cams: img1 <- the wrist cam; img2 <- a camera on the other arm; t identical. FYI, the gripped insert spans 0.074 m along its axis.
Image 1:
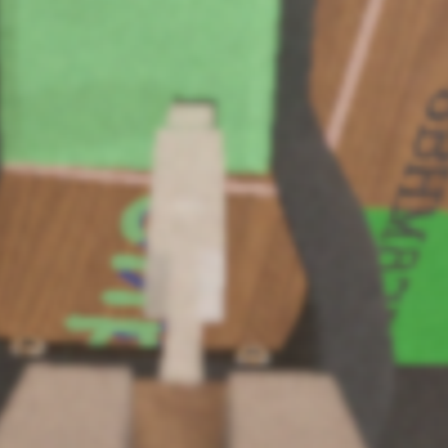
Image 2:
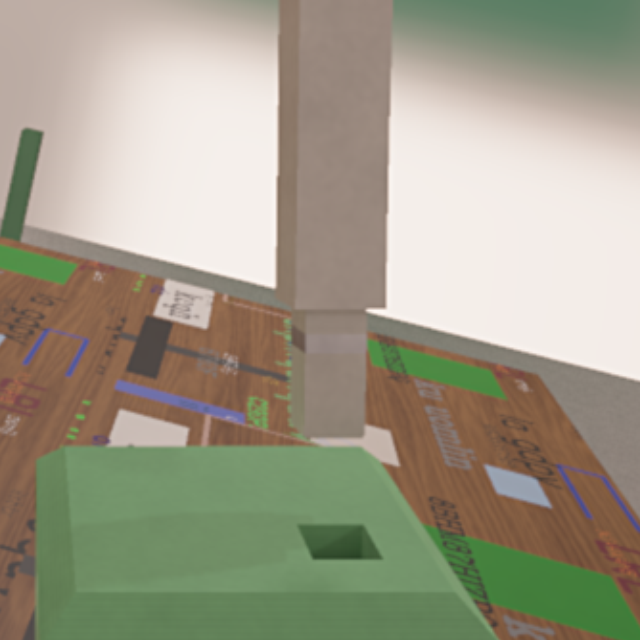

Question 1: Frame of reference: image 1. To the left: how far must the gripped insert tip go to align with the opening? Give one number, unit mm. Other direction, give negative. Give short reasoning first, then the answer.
Tip at (190, 123), opening at (194, 116)
Gap along the axis ≈ 6.9 mm
Pushed straight in, it lands at (191, 88)
Its miss has a component of 3.6 px to the left
Scale that way ≈ 9.21 px/mm
Offset = 3.6 / 9.21 = 0.4 mm
Answer: -0.4

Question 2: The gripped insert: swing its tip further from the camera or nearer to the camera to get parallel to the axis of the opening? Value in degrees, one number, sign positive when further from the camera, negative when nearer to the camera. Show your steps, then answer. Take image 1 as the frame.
If it were straight, the gripped insert would be seen about 34° from end-on
It's seen about 23° from end-on
Its back end leans 34 - 23 = 11° nearer to the camera, so its tip points further from the camera
Answer: -11

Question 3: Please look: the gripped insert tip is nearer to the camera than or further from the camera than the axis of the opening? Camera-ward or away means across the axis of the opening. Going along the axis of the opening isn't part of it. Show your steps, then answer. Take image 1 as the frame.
Image 1: tip at (190, 123), opening at (194, 116)
Image 2: tip at (326, 431), opening at (338, 541)
Let g be the gap along the axis, d the offset away from image 1's camera, and s the offset to the right in image 1
s ≈ -0.4 mm
In image 1 it looks 0.7 mm out along the axis: 0.55 g + 0.83 d = 0.7
In image 2 it looks 7.7 mm out along the axis: 0.88 g - 0.46 d + 0.14 s = 7.7
Solving: g = 6.9 mm, d = -3.7 mm
Answer: nearer

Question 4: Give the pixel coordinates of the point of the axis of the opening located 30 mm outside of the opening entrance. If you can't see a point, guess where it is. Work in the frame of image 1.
(188, 290)

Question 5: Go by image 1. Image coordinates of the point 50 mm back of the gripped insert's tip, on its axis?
(181, 378)

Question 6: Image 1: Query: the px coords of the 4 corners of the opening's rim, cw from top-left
(171, 97), (217, 98), (215, 136), (170, 134)

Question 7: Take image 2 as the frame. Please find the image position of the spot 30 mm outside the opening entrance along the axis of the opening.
(369, 129)

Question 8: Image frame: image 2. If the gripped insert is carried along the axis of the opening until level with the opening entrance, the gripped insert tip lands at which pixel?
(320, 516)

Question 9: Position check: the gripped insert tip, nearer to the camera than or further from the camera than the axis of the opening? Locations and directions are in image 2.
further
